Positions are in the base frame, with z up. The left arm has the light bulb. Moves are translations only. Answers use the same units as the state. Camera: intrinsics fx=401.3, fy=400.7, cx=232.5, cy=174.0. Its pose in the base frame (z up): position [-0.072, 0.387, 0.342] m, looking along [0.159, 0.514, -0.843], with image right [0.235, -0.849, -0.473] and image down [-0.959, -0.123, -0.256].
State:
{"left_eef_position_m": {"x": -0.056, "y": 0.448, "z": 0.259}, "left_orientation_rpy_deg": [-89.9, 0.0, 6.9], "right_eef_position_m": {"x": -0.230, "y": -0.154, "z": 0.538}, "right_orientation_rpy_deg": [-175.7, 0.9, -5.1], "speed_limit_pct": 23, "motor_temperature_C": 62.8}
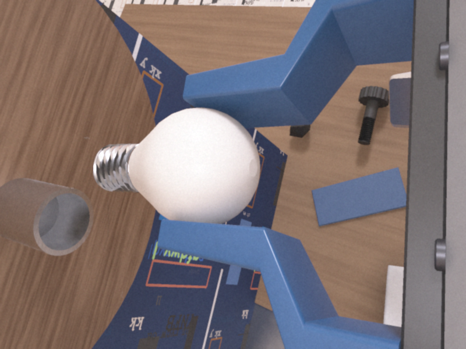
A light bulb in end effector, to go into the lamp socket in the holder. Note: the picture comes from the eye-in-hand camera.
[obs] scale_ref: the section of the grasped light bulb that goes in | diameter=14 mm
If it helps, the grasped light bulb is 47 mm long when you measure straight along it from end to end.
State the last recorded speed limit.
23%

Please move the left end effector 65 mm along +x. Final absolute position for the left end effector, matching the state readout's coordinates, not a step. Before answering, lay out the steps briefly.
Now at {"x": -0.056, "y": 0.448, "z": 0.259}
Move by {"x": 0.065, "y": 0.000, "z": 0.000}
x: -0.056 + 0.065 = 0.009
y: 0.448 + 0.000 = 0.448
z: 0.259 + 0.000 = 0.259
So: {"x": 0.009, "y": 0.448, "z": 0.259}
